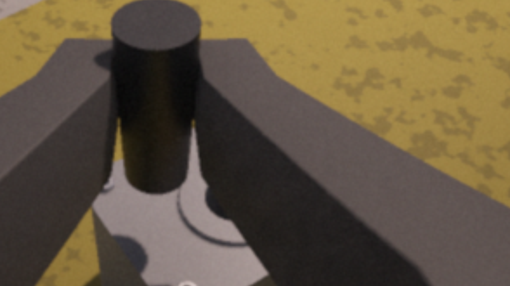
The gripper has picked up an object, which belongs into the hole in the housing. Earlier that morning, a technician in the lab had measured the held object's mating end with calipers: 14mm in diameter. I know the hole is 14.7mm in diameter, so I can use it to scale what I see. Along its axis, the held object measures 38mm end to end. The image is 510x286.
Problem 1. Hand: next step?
Shift the object 17.4 mm right and 7.0 mm to the far side. Then slide it straight in.
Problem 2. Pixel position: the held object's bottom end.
x=156, y=170
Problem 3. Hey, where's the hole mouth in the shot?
x=237, y=196
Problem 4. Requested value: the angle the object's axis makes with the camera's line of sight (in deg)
40.0 deg
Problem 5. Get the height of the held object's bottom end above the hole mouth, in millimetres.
16.3 mm
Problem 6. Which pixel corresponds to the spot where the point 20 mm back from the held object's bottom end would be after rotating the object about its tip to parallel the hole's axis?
x=156, y=101
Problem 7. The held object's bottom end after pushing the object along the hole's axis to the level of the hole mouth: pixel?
x=156, y=216
